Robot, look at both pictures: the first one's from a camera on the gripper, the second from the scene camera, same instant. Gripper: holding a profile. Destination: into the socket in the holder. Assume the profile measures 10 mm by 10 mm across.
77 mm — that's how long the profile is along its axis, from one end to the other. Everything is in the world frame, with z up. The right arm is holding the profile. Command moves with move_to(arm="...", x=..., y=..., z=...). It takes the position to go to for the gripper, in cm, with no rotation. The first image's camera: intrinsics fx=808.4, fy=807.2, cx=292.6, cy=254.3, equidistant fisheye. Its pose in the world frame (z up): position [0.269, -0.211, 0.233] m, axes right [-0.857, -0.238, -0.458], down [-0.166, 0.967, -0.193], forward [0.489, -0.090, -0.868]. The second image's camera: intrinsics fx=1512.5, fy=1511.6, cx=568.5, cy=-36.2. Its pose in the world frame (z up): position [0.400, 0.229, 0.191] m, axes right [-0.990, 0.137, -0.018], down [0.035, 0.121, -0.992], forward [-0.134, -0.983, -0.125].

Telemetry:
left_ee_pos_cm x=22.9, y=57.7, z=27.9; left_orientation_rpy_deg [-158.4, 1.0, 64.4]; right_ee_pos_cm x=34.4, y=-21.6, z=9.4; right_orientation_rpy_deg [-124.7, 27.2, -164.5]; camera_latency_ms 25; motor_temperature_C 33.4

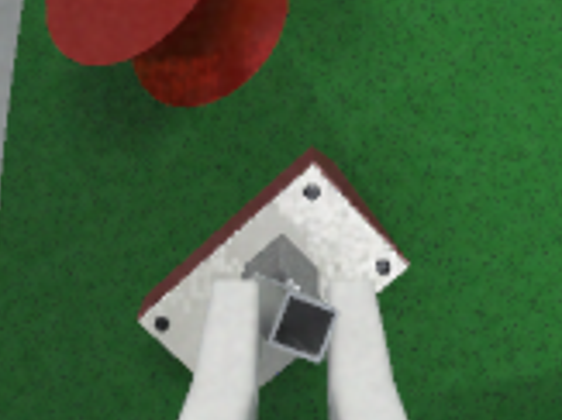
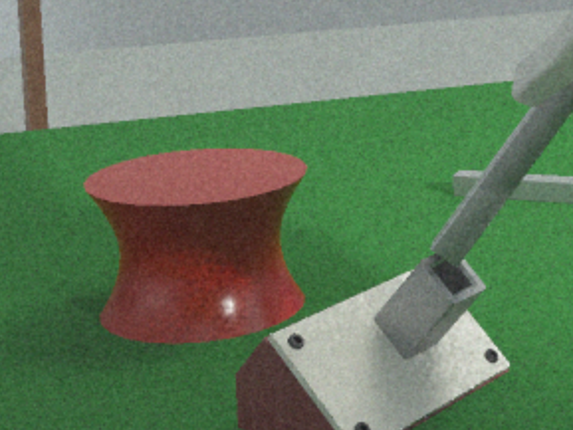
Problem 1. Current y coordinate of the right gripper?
-21.6 cm
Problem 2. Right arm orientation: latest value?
[-124.7, 27.2, -164.5]
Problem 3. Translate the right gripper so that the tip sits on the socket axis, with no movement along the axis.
move_to(arm="right", x=34.1, y=-21.2, z=9.0)
